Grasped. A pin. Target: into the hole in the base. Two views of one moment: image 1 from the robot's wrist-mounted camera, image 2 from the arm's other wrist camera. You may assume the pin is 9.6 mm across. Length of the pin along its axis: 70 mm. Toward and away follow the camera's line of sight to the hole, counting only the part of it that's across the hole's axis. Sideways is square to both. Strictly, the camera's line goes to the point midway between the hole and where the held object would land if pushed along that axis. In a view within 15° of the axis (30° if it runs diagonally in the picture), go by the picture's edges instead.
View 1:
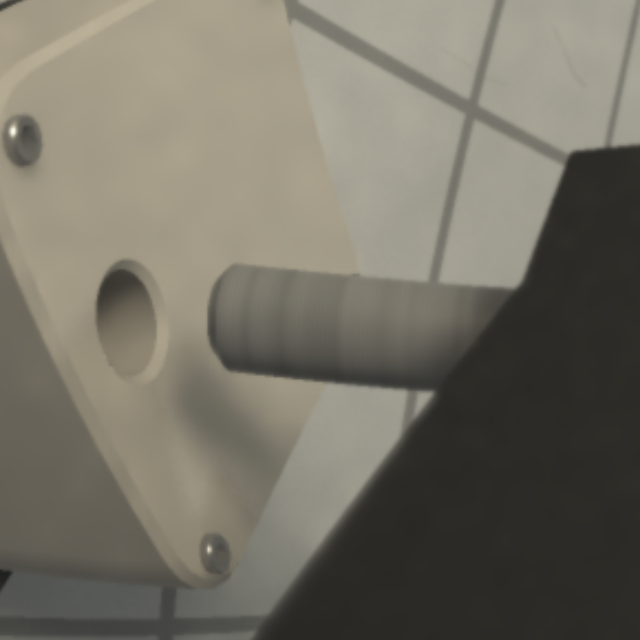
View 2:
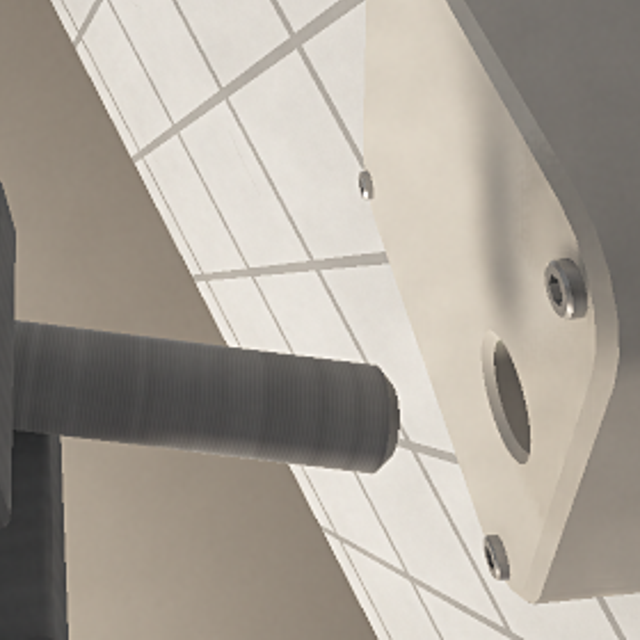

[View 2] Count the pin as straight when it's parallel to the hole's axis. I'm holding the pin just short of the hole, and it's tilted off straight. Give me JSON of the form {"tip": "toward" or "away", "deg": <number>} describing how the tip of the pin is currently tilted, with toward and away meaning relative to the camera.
{"tip": "away", "deg": 10}

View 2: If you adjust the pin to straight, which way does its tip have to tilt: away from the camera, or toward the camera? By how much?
Toward the camera, 10 degrees

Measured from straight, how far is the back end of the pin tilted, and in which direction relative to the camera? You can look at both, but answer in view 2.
10°, toward the camera

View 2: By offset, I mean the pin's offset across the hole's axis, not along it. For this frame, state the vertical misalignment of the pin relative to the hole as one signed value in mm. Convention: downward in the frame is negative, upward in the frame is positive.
-1 mm

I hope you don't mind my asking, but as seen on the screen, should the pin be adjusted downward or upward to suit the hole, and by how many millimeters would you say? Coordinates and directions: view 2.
Upward, 1 mm

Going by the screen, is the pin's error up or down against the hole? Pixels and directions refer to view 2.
The error is down on the screen.

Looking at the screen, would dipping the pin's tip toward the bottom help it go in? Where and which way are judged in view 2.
No

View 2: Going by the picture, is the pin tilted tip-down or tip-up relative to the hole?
tip-down
